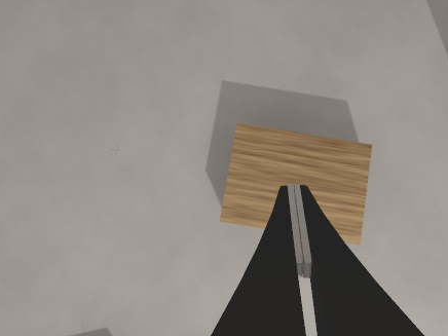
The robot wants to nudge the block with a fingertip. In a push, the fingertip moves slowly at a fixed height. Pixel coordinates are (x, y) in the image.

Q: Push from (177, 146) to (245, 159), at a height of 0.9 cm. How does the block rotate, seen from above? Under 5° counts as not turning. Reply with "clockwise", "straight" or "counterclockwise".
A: straight
